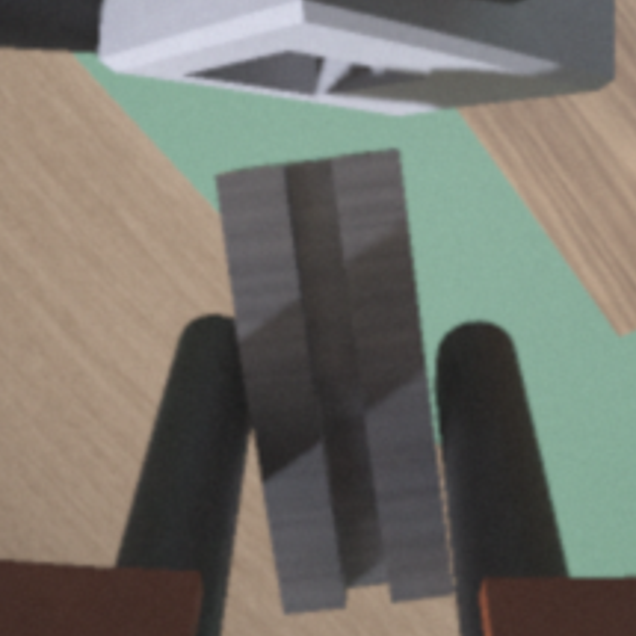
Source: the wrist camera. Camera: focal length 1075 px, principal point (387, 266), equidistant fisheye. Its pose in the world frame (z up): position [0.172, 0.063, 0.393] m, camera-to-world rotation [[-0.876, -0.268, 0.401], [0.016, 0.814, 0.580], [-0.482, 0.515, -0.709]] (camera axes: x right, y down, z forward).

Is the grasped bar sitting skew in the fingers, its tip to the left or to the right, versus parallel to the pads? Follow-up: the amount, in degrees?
Left, 9°
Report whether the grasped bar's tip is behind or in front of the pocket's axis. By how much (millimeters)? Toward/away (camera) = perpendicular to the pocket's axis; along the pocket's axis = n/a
In front, 1.2 mm
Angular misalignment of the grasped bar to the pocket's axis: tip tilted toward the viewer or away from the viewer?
Toward
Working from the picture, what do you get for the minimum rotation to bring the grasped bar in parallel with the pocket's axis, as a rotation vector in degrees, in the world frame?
[10, 5, -2]
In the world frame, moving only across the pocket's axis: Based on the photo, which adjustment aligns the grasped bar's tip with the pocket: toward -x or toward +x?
+x
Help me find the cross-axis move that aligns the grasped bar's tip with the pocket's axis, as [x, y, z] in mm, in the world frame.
[1.7, 0.6, -0.1]
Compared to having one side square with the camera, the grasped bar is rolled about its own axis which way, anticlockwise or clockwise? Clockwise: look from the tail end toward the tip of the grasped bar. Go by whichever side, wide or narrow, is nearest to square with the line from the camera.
Anticlockwise
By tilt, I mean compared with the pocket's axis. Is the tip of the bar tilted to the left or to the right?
The tip is tilted to the left.
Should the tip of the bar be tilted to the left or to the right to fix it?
The tip should be tilted to the right.
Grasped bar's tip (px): (312, 160)
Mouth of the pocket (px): (303, 75)
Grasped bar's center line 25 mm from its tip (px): (340, 370)
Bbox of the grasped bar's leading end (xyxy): [214, 147, 400, 175]
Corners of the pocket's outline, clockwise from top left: (180, 75), (288, 49), (430, 78), (315, 96)
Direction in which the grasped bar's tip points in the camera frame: [-0.13, -0.98, -0.13]
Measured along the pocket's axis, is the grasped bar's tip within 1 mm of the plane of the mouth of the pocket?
No
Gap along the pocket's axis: 10.1 mm
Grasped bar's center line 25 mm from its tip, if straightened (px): (306, 376)
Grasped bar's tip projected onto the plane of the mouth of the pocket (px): (314, 74)
